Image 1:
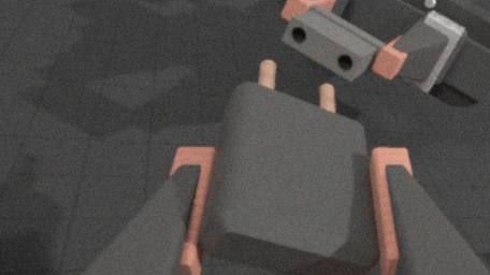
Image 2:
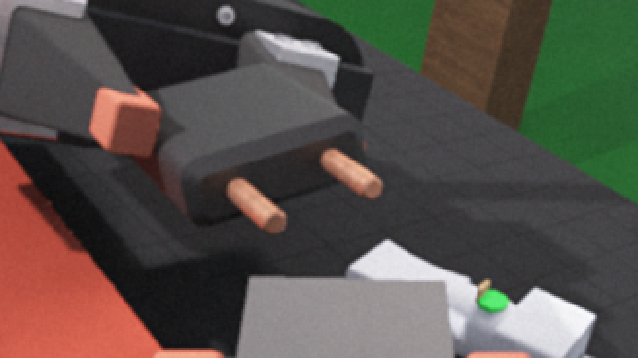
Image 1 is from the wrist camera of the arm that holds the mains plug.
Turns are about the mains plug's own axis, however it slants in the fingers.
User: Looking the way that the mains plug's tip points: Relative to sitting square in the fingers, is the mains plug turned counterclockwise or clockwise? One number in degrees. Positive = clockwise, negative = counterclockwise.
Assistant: 25
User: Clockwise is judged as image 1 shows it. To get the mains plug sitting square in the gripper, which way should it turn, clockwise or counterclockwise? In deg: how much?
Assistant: 25 degrees counterclockwise
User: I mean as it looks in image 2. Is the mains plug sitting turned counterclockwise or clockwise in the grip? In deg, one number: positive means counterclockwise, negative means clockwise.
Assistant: 25
